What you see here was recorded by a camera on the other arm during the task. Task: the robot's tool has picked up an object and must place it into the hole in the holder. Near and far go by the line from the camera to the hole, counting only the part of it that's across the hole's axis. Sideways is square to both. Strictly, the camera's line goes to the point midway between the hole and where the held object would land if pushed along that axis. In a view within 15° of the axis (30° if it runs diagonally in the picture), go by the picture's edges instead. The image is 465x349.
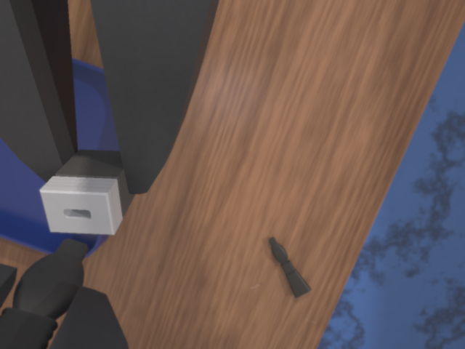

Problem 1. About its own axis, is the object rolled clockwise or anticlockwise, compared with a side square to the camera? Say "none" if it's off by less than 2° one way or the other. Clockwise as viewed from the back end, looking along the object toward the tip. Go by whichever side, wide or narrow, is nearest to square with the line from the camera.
Anticlockwise
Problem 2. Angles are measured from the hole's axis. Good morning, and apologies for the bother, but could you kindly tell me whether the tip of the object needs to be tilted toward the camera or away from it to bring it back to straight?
Toward
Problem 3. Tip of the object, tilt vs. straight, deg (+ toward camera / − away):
-10°
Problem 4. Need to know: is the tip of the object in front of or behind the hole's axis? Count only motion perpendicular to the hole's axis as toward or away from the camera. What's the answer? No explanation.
Behind
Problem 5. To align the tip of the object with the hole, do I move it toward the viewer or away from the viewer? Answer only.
Toward
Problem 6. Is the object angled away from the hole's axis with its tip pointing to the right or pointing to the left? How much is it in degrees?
0°
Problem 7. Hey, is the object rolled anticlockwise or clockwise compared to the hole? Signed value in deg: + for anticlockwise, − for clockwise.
-23
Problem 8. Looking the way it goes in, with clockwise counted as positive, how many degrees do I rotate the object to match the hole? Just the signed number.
-23
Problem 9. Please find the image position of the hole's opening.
[77, 214]
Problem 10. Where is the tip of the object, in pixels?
[76, 244]
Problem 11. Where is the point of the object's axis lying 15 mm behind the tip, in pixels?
[52, 284]
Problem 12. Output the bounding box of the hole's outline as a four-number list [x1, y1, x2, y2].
[63, 209, 91, 219]
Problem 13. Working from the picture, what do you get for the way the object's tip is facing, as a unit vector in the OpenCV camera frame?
[-0.08, -0.34, 0.94]
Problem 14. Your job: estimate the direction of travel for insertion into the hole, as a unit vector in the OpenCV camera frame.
[0.04, -0.47, 0.88]
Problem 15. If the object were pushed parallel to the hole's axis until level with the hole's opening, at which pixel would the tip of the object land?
[82, 235]
